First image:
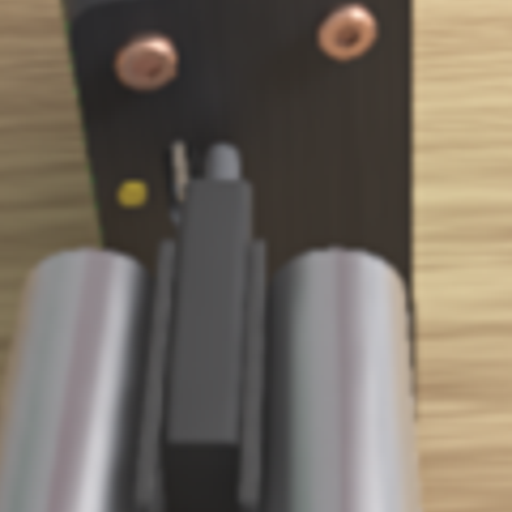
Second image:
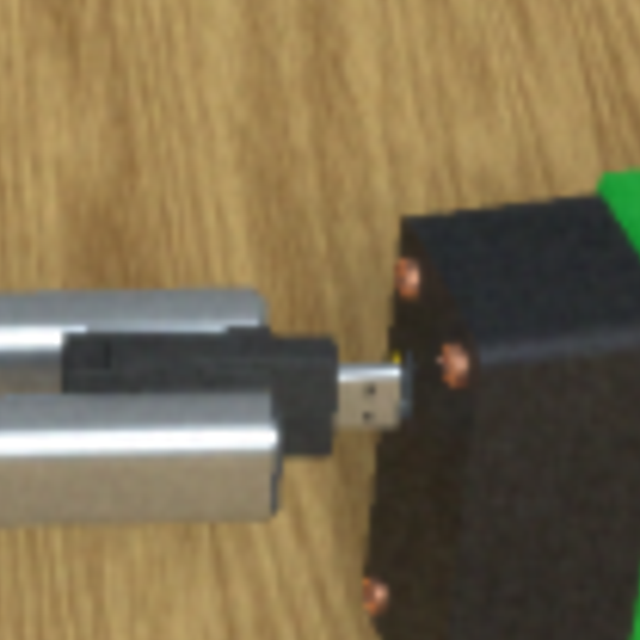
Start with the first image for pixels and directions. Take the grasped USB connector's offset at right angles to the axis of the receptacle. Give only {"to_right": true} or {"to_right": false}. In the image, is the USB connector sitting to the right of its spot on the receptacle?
{"to_right": true}
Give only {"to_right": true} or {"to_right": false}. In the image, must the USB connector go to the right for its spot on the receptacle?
{"to_right": false}
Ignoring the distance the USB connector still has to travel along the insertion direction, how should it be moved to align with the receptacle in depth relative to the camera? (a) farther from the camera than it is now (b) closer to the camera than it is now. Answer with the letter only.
a
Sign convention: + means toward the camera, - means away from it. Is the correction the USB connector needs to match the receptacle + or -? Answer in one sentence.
The correction is -.
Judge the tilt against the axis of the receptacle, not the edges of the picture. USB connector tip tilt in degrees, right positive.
11
